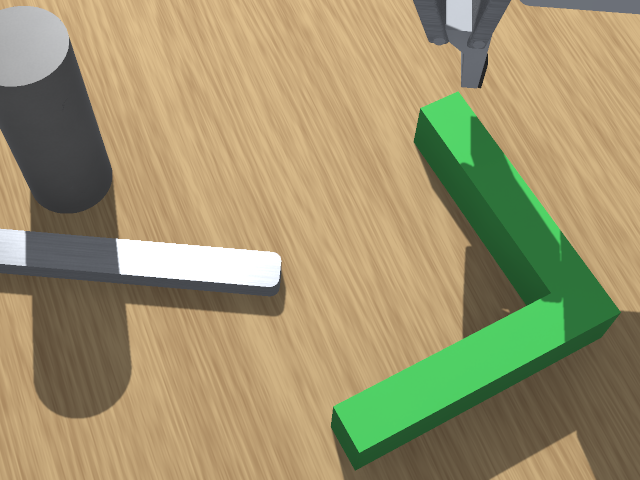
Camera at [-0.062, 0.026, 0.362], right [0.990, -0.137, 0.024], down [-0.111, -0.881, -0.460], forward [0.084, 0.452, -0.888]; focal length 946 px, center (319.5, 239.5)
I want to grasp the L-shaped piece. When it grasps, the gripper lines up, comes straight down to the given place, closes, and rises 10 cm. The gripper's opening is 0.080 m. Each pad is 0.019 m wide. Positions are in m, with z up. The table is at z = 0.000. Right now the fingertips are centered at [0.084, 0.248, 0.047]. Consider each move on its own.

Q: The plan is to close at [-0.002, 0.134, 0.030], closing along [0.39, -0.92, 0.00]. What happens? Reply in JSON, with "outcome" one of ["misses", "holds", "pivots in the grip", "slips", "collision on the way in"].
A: {"outcome": "misses"}

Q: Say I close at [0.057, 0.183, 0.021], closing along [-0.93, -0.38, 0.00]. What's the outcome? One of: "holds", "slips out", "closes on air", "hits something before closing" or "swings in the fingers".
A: holds
